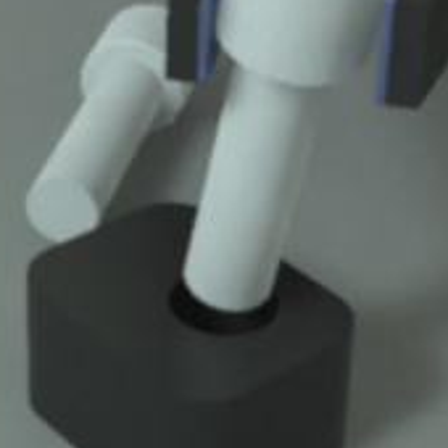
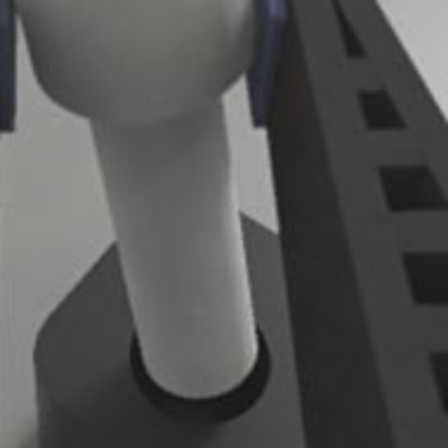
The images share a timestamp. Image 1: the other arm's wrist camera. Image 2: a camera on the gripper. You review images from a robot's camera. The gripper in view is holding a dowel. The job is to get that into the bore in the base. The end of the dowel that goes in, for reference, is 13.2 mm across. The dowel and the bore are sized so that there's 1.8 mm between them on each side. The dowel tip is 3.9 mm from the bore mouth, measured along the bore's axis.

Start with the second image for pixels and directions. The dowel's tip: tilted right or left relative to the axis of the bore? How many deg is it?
11 degrees right

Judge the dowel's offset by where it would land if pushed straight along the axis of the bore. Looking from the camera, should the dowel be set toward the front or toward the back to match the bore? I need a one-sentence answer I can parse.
It should be set toward the back.

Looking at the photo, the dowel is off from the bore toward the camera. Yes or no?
Yes

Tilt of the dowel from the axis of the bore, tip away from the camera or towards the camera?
towards
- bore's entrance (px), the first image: (223, 301)
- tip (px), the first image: (228, 277)
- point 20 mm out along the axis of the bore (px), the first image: (229, 188)
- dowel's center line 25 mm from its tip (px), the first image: (260, 154)
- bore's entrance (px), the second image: (200, 357)
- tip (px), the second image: (199, 348)
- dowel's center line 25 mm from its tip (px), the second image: (172, 202)
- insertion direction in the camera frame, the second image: [0.01, 0.67, 0.74]
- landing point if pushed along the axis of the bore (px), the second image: (197, 364)
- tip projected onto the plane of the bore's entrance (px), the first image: (227, 298)
